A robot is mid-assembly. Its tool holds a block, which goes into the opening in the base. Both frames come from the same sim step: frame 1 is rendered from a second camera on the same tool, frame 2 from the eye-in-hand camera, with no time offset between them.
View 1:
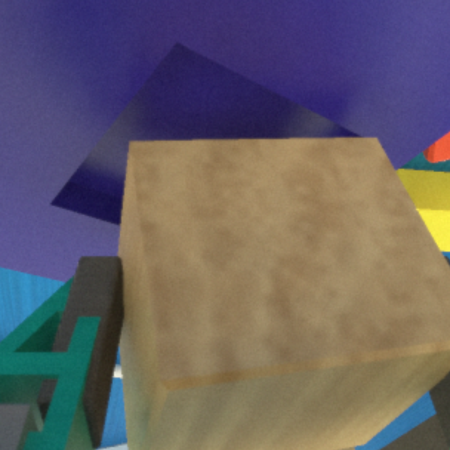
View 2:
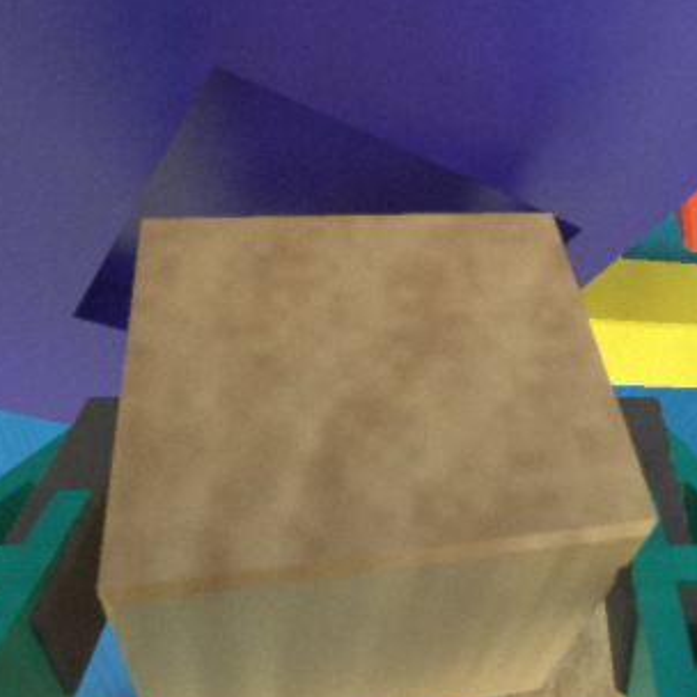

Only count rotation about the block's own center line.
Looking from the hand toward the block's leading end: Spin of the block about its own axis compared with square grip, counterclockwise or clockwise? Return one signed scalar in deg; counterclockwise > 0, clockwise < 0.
-11
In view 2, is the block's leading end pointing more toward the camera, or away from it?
away
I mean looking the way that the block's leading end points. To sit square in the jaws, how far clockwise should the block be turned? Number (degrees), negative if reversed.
-11
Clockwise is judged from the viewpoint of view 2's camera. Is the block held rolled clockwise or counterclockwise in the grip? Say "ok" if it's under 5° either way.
clockwise
